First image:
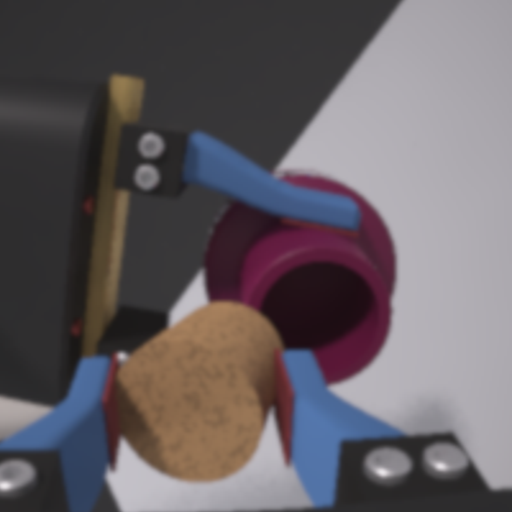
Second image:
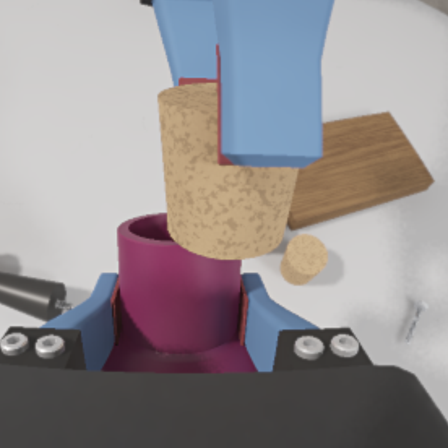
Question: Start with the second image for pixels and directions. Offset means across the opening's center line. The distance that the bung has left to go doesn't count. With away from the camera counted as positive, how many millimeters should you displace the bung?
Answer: 20 mm
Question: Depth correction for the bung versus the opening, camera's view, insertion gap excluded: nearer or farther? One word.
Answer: farther
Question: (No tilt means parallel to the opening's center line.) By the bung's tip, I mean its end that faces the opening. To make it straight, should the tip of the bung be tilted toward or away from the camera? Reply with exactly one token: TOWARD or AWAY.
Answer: TOWARD
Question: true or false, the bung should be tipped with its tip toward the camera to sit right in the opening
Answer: true
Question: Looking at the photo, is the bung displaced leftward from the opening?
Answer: No
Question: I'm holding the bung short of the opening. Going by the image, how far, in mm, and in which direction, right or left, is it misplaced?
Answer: 12 mm, right
